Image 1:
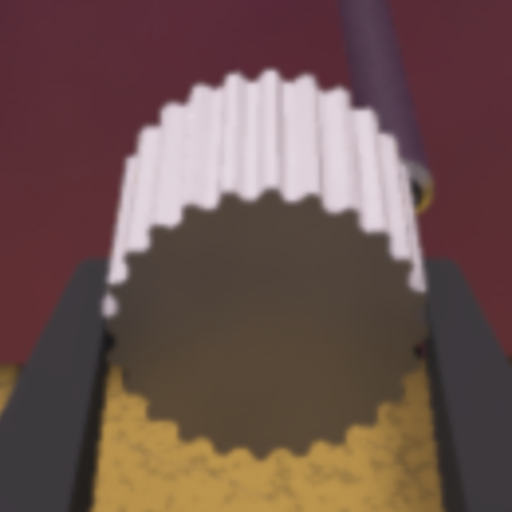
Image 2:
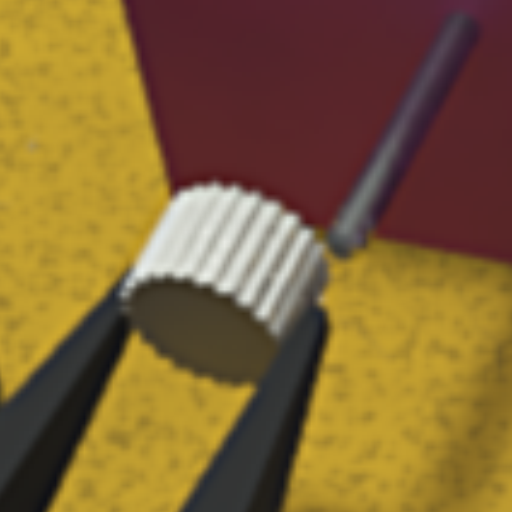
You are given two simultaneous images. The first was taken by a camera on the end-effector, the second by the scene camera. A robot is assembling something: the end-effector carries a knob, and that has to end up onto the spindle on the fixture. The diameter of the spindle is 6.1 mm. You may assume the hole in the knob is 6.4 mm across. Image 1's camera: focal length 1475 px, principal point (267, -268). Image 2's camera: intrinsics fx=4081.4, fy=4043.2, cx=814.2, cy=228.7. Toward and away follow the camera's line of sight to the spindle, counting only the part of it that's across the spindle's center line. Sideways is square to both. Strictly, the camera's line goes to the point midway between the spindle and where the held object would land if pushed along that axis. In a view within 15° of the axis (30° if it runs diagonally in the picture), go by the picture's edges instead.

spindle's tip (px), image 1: (402, 195)
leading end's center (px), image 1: (266, 198)
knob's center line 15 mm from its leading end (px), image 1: (266, 309)
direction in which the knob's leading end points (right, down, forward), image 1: [0.00, -0.30, 0.95]
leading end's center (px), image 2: (250, 243)
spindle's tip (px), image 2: (339, 252)
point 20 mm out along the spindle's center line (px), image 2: (287, 349)
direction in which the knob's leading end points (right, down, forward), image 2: [0.32, -0.74, 0.59]
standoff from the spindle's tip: 3 mm
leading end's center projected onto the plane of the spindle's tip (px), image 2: (258, 228)
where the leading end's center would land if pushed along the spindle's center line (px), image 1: (265, 179)
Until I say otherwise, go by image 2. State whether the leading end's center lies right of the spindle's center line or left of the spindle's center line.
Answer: left
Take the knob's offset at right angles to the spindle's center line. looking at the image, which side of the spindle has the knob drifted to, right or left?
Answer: left
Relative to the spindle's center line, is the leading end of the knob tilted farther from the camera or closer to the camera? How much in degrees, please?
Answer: closer, 4 degrees
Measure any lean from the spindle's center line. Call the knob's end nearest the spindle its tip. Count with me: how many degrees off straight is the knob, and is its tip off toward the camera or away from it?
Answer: 4 degrees, toward the camera.
